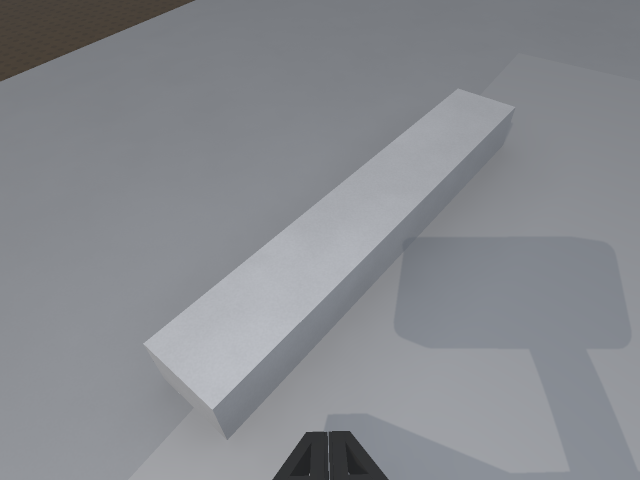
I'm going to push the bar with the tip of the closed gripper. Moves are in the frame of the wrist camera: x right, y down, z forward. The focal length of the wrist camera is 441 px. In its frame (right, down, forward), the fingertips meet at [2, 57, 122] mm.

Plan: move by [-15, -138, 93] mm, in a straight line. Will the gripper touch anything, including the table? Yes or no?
Yes

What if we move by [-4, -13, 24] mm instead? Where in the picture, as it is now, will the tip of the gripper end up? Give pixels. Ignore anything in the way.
[314, 372]

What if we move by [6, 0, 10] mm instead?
[348, 428]
